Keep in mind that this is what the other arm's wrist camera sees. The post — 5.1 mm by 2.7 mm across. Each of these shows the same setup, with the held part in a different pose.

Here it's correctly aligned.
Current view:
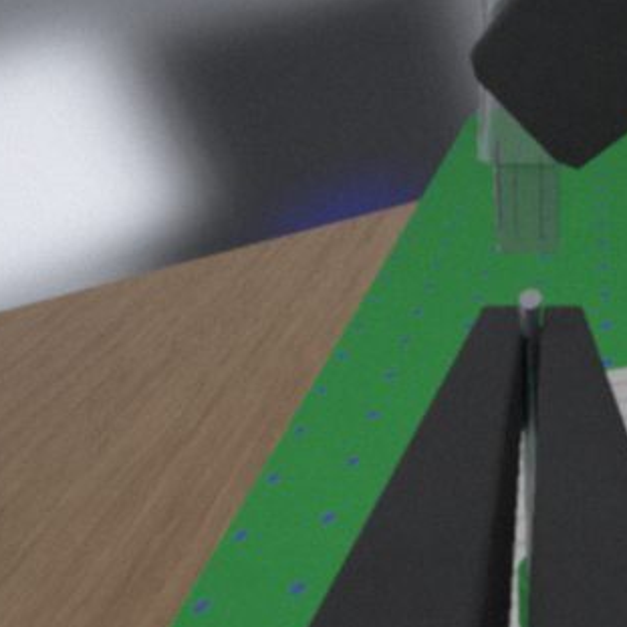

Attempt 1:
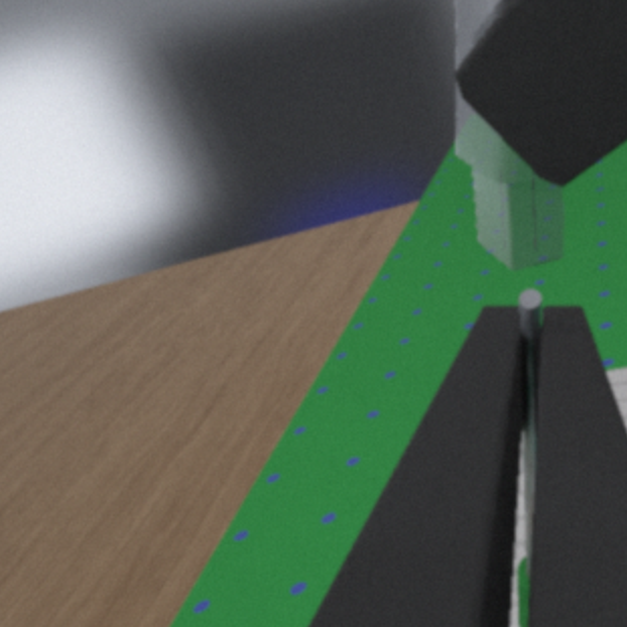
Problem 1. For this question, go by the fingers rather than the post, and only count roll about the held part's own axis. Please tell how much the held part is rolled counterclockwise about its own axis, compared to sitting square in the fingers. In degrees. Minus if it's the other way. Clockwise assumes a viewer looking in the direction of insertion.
30

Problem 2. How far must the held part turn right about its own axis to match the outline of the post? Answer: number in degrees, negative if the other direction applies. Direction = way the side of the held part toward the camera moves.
-30

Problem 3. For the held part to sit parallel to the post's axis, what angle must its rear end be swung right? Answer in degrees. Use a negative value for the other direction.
1

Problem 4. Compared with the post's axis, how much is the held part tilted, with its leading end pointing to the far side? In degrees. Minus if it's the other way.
2

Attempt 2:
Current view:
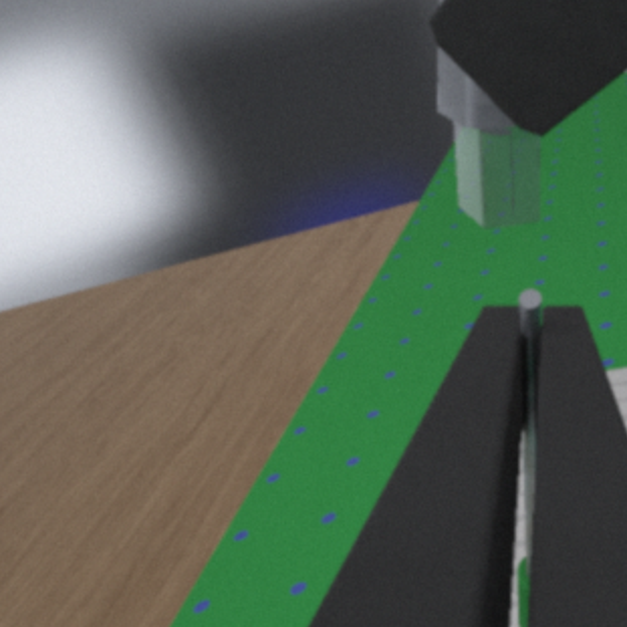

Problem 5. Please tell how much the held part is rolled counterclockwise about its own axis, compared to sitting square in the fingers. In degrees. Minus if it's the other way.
23

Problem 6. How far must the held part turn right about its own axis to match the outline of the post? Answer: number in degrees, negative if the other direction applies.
-23

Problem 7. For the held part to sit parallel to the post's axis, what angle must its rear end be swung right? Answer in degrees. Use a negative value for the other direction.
0

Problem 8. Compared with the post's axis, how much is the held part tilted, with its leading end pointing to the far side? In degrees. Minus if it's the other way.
-4

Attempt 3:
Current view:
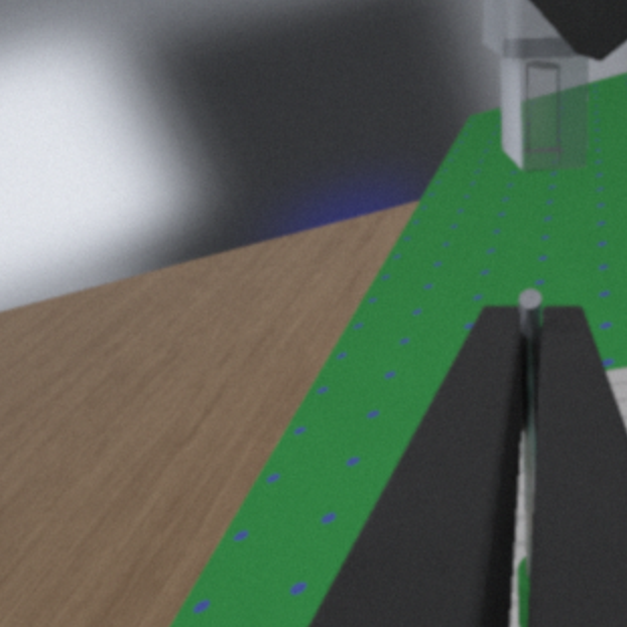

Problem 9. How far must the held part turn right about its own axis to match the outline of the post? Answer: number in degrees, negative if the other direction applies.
-16

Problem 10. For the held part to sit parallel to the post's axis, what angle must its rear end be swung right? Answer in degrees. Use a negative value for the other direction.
0

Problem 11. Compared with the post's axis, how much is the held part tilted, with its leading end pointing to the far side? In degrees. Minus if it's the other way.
-2
